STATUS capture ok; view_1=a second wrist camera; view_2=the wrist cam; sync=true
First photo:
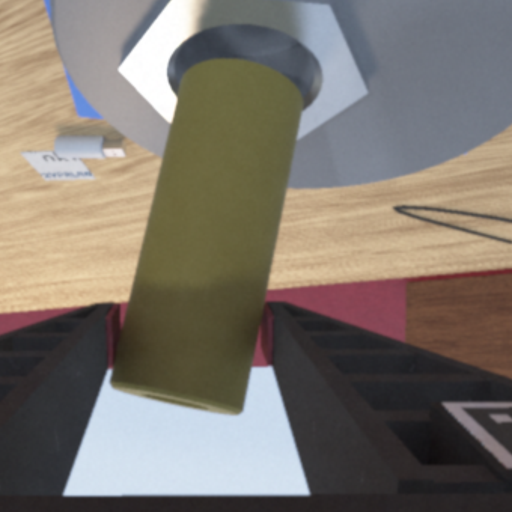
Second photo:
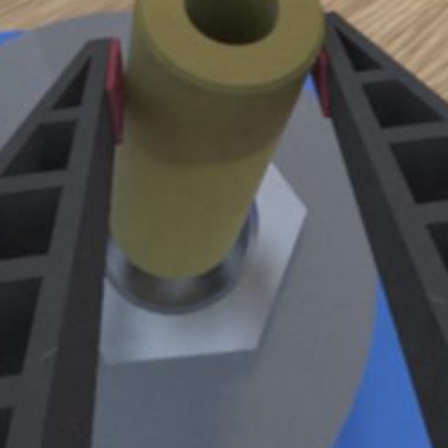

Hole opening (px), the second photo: [176, 220]

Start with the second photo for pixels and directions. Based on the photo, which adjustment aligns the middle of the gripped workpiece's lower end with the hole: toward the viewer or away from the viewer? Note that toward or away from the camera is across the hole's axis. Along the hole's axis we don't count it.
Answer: Toward

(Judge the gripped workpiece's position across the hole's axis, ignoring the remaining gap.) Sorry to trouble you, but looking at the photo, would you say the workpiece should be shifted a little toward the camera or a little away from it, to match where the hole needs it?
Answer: toward
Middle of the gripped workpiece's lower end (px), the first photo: [241, 98]
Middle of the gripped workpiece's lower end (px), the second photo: [176, 206]

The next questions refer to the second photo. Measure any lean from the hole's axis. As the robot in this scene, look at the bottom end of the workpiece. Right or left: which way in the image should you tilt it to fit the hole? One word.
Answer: right

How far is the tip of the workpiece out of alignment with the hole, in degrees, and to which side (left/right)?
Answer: 6 degrees, left
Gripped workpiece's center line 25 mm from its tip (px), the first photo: [222, 185]
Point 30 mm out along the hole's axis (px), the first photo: [233, 185]
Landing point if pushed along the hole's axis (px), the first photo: [242, 86]
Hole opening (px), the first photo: [243, 81]
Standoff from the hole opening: 3.5 mm

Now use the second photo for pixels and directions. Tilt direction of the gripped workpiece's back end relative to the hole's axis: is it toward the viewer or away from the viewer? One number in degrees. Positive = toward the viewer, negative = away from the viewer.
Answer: -4

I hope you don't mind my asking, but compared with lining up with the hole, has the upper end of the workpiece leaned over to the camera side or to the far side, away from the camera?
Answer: Far side
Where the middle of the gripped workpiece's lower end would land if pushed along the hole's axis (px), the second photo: [176, 210]
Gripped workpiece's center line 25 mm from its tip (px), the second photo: [189, 158]

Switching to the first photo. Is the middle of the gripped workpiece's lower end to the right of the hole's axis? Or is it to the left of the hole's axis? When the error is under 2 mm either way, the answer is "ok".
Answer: ok

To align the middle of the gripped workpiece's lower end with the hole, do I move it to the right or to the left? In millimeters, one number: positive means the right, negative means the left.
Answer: 0.1
